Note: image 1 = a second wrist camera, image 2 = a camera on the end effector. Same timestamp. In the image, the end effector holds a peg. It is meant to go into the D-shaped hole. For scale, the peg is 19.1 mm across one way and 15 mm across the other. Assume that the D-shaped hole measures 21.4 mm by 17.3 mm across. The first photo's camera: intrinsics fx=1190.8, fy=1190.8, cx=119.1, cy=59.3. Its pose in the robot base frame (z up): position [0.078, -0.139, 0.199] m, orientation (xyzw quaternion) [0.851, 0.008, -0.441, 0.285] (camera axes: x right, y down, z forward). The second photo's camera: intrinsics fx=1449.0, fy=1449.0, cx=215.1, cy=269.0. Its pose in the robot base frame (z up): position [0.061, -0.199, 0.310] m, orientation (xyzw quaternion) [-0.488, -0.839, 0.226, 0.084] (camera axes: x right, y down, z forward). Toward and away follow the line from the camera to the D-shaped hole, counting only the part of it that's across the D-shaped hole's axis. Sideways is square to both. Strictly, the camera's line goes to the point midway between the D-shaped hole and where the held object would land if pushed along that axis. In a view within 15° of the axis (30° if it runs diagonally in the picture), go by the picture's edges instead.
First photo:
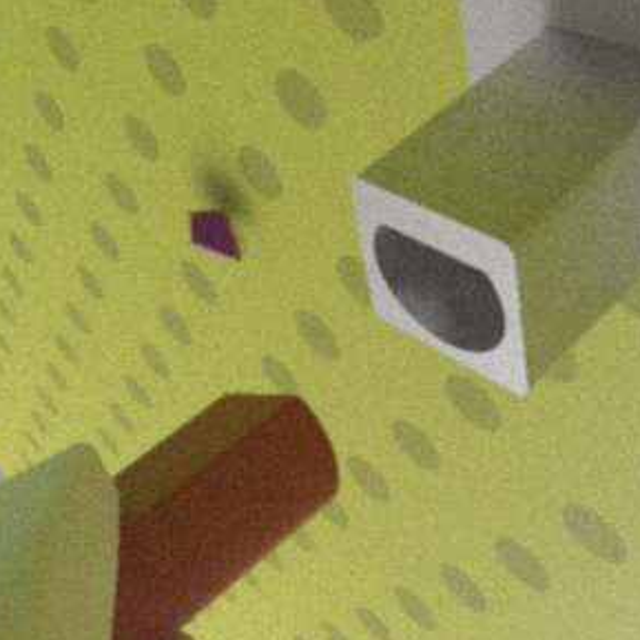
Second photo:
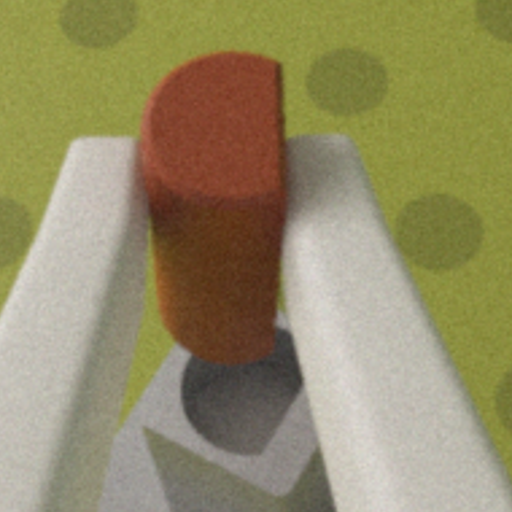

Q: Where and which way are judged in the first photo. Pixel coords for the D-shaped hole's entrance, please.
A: (436, 284)
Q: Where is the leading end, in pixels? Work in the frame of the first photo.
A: (285, 429)
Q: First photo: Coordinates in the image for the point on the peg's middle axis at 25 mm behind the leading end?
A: (125, 555)
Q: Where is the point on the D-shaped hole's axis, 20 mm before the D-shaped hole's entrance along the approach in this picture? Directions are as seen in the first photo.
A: (334, 375)
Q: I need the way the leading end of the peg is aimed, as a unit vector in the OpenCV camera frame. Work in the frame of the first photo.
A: [0.77, -0.40, 0.49]
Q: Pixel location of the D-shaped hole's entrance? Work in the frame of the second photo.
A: (251, 387)
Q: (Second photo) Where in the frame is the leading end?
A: (230, 299)
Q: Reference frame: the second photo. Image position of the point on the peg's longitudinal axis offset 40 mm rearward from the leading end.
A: (232, 145)
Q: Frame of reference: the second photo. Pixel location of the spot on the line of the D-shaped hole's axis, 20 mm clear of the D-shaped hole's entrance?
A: (243, 330)
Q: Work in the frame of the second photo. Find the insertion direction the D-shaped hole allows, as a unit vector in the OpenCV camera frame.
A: [0.08, 0.46, 0.88]
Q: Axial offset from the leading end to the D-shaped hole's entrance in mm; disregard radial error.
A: 29.5 mm
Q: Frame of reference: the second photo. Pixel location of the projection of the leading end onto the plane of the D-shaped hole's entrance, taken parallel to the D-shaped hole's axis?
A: (244, 387)
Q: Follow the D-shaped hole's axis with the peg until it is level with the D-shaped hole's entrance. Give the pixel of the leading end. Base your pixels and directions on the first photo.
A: (440, 291)
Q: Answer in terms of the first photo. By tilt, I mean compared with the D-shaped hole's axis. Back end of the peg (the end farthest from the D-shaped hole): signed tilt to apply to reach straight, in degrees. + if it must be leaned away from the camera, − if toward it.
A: 4°
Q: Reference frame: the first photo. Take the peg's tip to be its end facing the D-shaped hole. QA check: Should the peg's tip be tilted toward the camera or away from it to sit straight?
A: The tip should be tilted 4° toward the camera.
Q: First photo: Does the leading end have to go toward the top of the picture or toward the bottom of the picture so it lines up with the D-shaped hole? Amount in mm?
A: up, 1.0 mm
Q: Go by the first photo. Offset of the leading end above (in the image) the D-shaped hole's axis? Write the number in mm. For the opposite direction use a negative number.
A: -1.0
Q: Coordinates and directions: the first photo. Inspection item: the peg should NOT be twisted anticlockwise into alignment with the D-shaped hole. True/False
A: True
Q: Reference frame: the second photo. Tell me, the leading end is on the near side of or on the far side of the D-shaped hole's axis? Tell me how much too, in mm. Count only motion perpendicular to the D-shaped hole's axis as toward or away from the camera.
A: far side, 0.2 mm
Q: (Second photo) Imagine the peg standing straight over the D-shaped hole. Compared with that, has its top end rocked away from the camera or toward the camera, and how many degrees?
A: Toward the camera, 3 degrees.
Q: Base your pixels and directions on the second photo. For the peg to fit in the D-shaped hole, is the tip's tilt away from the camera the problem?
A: Yes
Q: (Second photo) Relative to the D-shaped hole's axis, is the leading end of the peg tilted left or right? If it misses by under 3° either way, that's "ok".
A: left
